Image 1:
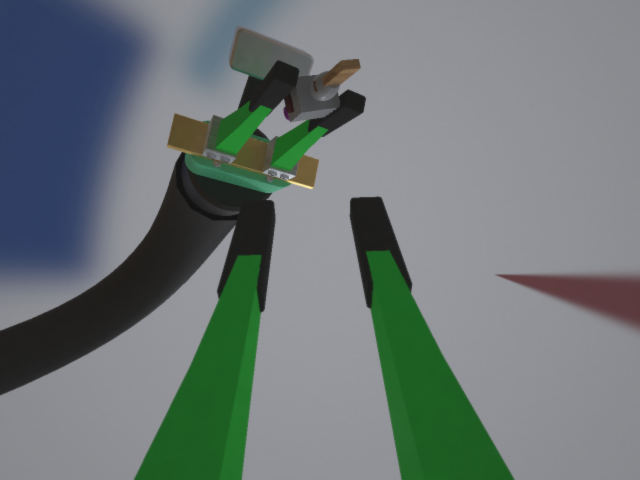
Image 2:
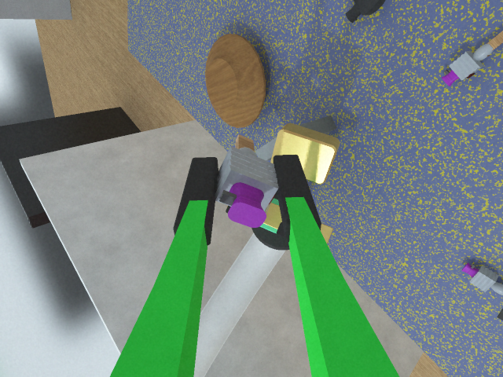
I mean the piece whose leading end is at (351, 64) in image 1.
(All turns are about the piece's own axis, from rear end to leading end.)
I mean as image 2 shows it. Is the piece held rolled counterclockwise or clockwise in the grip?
Clockwise

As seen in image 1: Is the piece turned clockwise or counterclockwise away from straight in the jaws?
Counterclockwise

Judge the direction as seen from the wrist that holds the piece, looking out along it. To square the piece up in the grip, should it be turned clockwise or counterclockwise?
Counterclockwise

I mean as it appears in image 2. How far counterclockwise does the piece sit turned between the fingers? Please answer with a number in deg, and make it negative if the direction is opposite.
-27

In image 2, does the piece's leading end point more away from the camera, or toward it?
Away
